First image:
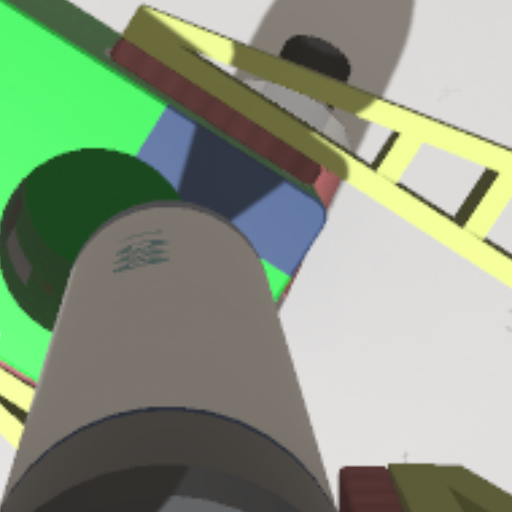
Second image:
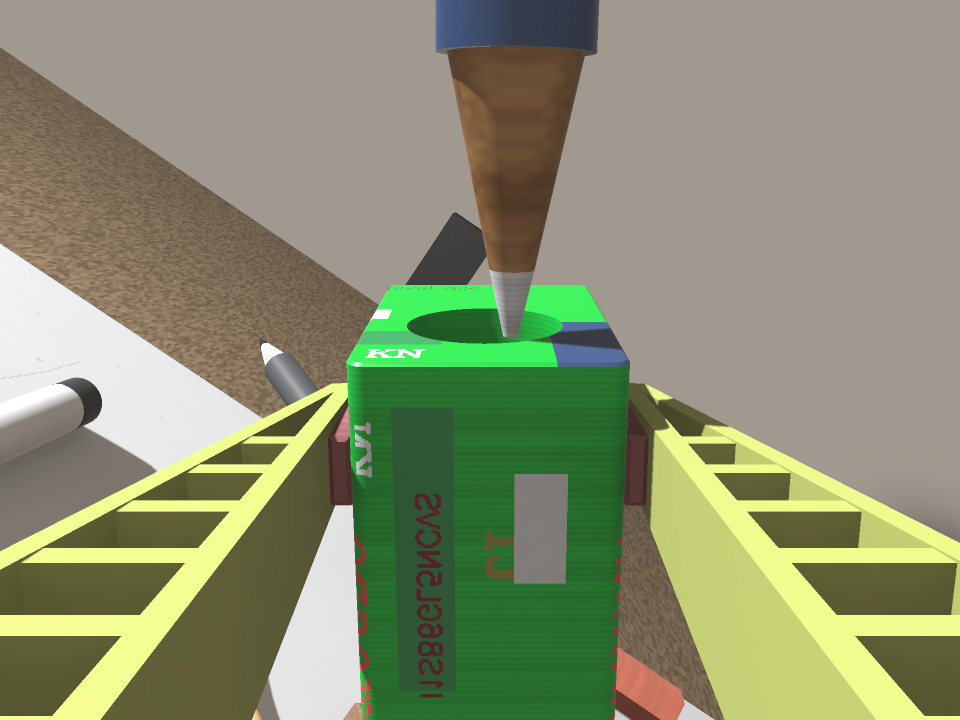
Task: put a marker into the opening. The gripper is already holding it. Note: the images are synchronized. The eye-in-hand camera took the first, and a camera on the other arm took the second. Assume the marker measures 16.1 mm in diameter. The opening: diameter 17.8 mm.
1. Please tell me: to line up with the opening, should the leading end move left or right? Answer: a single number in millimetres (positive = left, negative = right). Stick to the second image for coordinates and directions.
3
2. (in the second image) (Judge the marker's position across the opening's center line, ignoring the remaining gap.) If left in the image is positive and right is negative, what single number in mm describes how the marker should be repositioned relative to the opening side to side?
+3 mm
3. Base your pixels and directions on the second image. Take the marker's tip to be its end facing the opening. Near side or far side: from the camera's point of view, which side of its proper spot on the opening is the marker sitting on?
Near side
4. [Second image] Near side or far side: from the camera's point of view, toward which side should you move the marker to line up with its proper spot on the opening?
Far side
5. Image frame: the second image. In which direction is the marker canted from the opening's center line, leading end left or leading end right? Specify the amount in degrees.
Left, 1 degree
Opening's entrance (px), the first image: (95, 246)
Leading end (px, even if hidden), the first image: (168, 255)
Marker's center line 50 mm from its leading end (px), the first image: (168, 344)
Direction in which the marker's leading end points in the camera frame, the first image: [-0.01, -0.18, 0.98]
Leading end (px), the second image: (510, 335)
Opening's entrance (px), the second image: (484, 324)
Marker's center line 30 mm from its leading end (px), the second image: (516, 41)
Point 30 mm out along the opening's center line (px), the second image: (484, 47)
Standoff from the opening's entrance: 0 mm
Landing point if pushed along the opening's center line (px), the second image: (510, 337)
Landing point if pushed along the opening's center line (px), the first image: (168, 255)
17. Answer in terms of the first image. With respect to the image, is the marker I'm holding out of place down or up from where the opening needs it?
down
